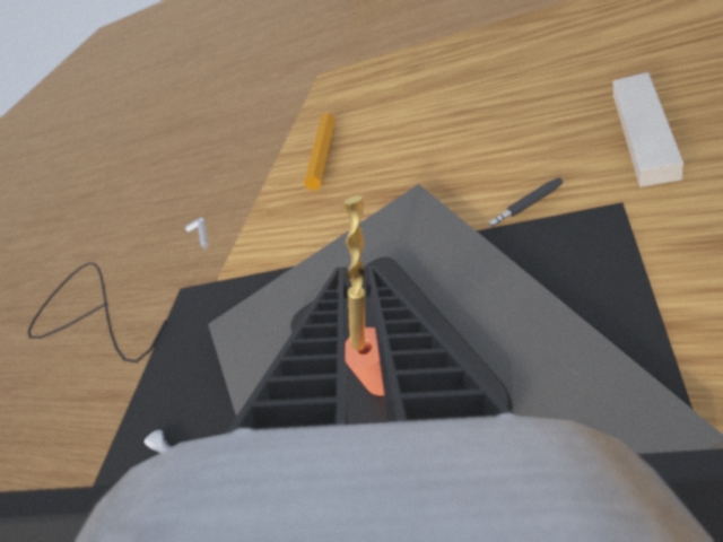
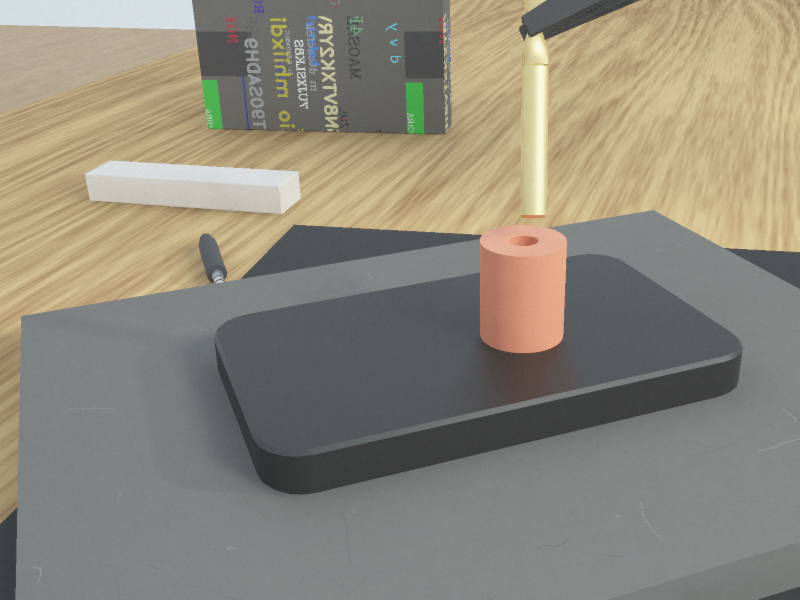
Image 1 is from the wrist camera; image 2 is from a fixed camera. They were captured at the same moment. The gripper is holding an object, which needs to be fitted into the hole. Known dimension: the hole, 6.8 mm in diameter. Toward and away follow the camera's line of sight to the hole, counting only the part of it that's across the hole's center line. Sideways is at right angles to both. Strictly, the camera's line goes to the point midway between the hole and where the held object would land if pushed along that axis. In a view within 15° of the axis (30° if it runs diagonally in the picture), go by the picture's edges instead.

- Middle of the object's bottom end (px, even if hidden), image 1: x=357, y=345
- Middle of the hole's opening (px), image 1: x=364, y=347
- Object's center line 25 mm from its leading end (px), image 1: x=356, y=307
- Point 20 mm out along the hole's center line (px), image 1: x=345, y=321
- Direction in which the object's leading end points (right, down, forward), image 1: [0.01, 0.69, 0.73]
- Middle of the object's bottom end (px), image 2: x=533, y=217
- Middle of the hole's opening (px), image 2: x=523, y=240
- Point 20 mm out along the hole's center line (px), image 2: x=524, y=156
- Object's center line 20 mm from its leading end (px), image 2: x=534, y=129
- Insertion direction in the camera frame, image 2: [0.04, 0.91, 0.42]
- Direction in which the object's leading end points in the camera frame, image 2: [0.00, 1.00, 0.06]
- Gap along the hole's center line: 5.7 mm
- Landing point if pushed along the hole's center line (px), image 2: x=533, y=241
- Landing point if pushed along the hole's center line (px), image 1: x=363, y=352
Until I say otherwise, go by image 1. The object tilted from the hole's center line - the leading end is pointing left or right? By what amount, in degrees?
Left, 19 deg
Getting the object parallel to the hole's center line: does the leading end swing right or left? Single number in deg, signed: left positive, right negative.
-19
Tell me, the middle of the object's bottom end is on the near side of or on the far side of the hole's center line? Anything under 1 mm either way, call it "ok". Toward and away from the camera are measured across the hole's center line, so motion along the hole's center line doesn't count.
Near side
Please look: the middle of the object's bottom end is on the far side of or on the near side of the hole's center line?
Near side
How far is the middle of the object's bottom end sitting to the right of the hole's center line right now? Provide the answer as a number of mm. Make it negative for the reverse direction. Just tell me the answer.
-1.7
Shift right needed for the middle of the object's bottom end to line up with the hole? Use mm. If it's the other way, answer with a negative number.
1.7
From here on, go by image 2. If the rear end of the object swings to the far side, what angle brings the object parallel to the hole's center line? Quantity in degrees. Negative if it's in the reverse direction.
-21
